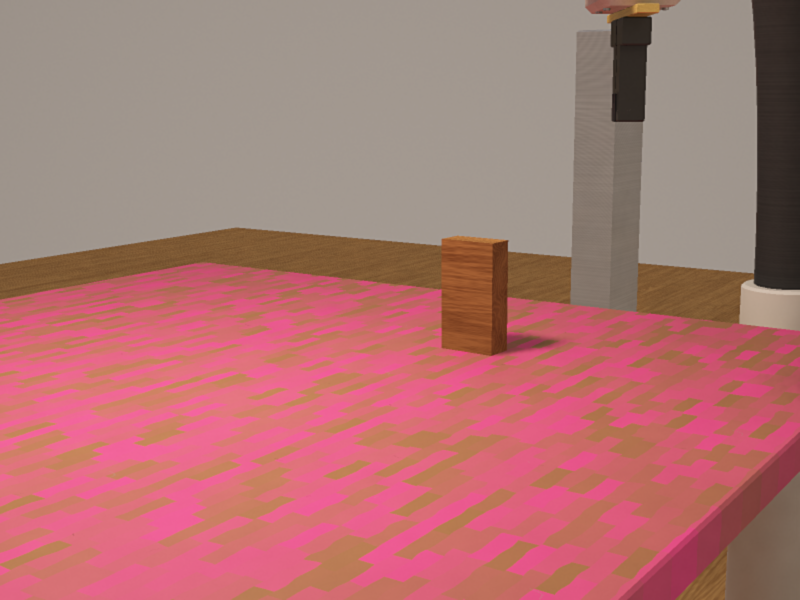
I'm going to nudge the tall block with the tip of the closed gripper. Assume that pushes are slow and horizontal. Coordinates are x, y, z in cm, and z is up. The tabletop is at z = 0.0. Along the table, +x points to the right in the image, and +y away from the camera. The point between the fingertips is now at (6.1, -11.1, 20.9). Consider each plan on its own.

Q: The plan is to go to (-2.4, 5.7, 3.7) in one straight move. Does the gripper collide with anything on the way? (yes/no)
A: yes

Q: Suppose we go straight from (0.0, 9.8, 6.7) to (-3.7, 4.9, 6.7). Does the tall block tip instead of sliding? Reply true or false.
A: true

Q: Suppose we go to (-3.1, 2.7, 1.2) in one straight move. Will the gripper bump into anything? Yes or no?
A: Yes
